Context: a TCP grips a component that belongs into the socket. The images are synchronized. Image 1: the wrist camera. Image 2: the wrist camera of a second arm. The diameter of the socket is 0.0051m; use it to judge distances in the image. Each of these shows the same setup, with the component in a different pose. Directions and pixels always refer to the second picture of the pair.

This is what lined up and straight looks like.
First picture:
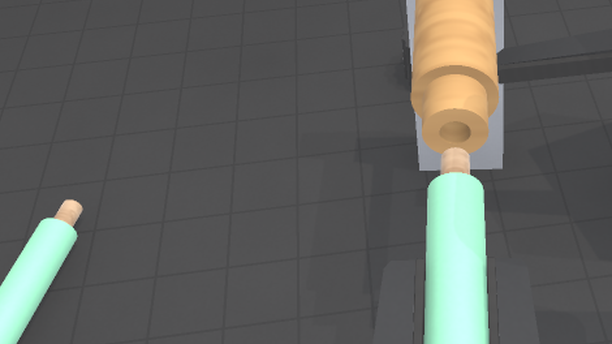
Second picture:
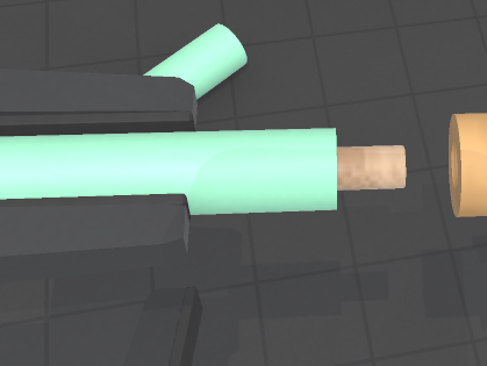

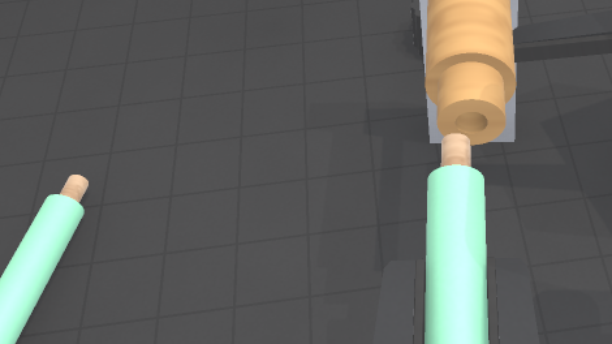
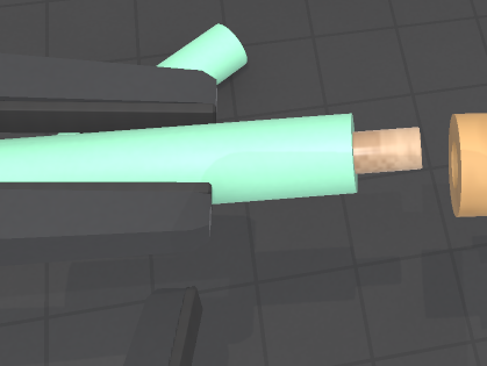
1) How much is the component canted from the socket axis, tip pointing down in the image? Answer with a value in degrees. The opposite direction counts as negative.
-3
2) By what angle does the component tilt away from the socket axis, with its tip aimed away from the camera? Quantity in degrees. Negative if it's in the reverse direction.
-5
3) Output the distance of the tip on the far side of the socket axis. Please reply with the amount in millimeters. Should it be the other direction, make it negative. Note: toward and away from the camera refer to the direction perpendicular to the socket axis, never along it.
2
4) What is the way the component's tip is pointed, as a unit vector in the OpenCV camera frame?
[1.00, -0.07, 0.05]

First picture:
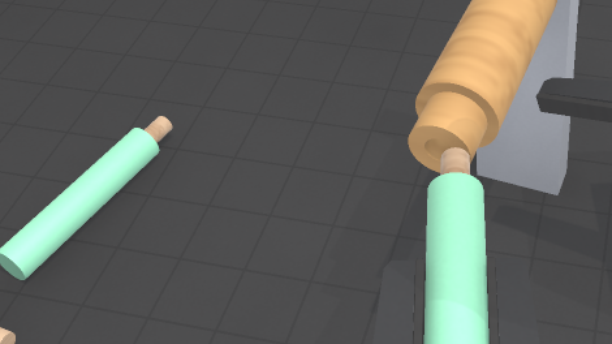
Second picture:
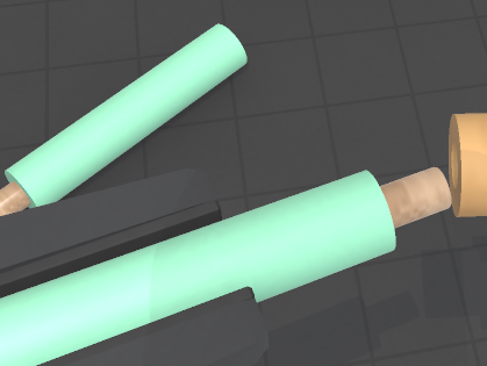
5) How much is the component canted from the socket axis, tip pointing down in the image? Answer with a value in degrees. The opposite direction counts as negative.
-17
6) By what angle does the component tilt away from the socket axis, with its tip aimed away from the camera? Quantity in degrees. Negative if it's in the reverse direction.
11
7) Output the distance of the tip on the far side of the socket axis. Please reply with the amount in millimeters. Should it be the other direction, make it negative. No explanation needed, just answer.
-3
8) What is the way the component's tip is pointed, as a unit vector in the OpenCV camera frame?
[0.90, -0.28, 0.35]

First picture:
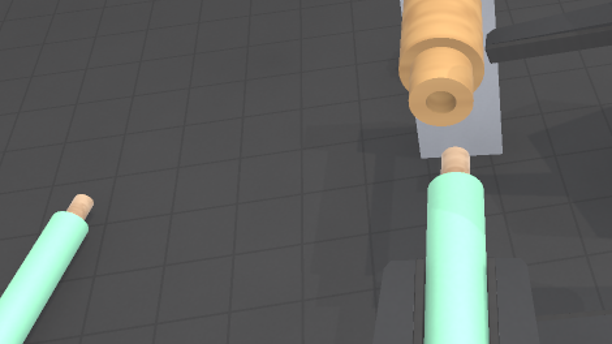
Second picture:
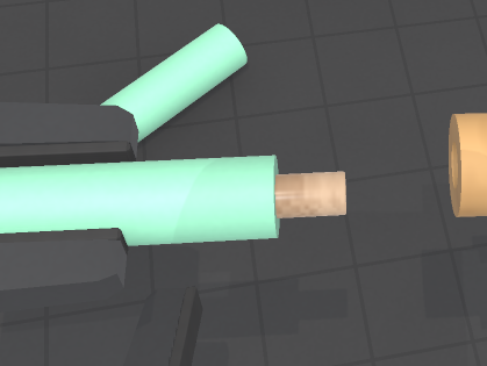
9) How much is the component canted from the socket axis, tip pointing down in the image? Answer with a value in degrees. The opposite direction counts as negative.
-1
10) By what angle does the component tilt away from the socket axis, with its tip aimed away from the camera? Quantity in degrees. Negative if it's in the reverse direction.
-2
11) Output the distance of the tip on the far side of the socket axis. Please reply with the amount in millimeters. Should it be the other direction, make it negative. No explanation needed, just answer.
0
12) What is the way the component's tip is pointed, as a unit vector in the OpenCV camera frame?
[0.99, -0.03, 0.10]

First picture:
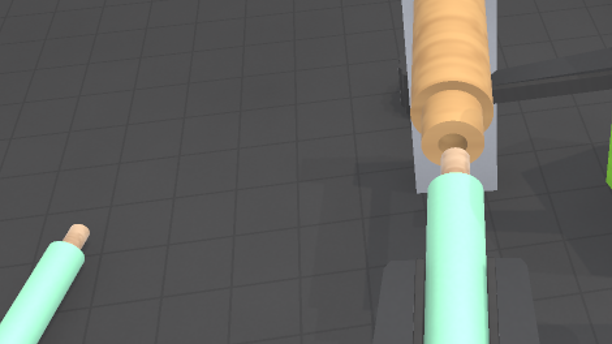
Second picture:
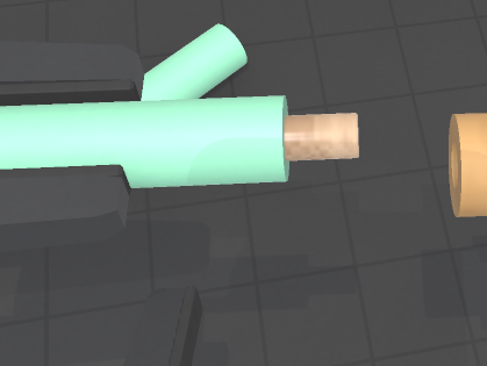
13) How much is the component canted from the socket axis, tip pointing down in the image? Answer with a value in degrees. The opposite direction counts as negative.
-1
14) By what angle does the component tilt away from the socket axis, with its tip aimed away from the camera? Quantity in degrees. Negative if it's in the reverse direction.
-3
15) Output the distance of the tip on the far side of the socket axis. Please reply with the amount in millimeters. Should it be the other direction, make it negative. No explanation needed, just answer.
-6
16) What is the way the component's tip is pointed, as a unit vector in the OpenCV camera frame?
[1.00, -0.03, 0.08]

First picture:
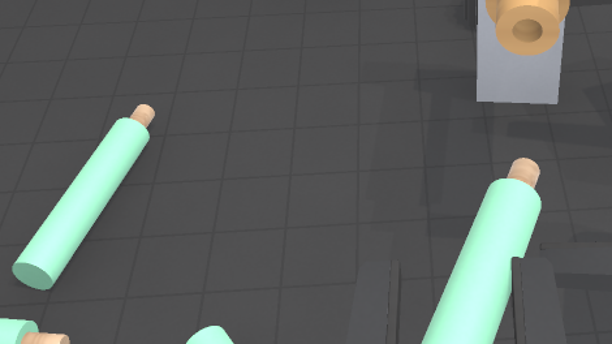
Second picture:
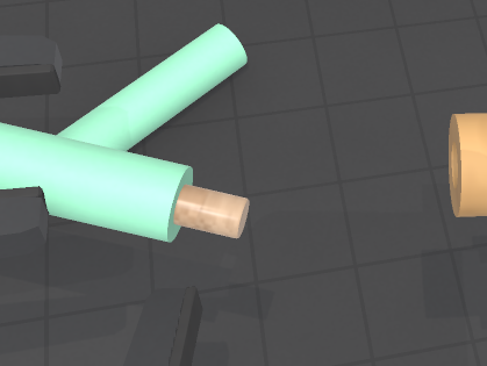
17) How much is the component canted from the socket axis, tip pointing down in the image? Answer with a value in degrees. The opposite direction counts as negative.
15
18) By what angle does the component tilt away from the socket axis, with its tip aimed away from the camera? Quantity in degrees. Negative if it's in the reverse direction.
-5
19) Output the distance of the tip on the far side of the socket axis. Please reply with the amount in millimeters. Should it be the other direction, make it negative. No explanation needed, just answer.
8
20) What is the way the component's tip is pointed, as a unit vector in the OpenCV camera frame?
[0.97, 0.23, 0.00]
